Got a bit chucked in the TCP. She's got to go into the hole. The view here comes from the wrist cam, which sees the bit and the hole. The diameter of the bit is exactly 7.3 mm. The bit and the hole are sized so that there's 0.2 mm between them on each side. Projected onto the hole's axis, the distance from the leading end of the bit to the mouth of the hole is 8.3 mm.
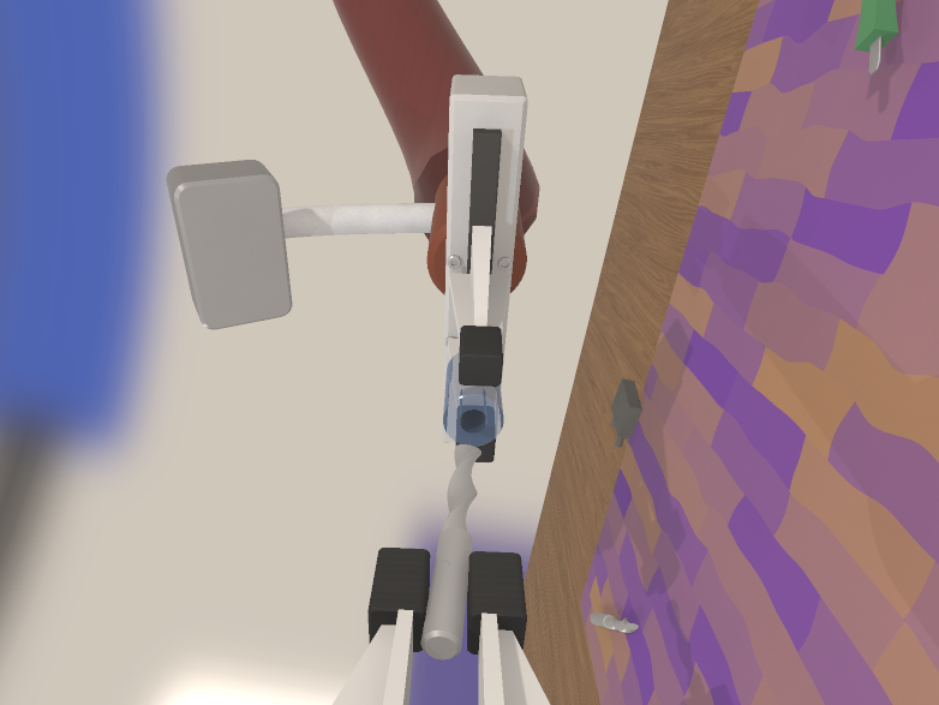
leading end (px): (468, 450)
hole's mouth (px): (473, 421)
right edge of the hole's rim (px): (487, 421)
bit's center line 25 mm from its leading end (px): (460, 507)
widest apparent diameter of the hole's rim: 27 px
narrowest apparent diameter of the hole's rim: 24 px
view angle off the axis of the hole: 30 degrees
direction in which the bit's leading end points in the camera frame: [0.10, -0.45, 0.89]
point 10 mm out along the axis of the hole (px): (473, 440)
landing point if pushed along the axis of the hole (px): (468, 433)

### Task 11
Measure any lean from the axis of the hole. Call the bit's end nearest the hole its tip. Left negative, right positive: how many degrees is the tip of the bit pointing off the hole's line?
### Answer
4°

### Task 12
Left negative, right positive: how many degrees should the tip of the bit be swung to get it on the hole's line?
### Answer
-4°

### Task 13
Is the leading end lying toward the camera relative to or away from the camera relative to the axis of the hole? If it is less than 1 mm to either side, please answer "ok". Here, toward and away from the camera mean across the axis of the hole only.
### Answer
away
